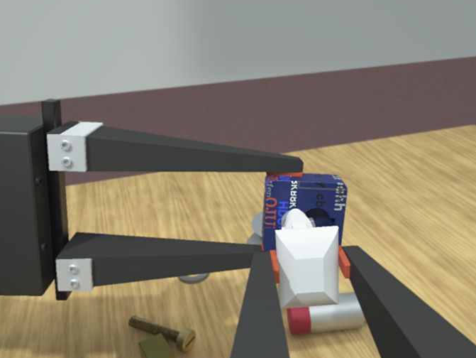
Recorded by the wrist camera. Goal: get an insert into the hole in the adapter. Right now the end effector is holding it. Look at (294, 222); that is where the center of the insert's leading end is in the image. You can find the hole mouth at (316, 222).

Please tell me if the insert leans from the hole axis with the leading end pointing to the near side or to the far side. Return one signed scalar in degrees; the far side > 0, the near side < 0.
0
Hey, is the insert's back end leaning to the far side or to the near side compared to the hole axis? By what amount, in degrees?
0°
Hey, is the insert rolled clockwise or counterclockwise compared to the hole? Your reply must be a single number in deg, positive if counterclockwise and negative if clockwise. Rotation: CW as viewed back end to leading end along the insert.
6
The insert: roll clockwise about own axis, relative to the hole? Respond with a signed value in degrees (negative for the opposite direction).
-6
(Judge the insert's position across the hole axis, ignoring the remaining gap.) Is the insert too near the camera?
Yes
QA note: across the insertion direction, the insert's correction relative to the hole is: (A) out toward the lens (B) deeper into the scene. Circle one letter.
B
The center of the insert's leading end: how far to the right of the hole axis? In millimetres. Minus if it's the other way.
-10
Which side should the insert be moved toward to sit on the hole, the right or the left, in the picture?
right
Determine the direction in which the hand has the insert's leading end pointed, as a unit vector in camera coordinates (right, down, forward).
[-0.04, -0.28, 0.96]
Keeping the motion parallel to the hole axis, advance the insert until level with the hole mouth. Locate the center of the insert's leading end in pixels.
(294, 221)
